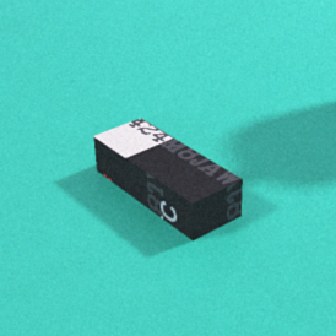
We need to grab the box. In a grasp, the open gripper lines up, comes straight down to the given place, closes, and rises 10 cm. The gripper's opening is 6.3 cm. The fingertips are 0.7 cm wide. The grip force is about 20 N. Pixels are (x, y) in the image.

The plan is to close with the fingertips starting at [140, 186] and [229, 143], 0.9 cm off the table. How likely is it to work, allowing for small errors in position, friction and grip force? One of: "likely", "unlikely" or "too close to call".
too close to call
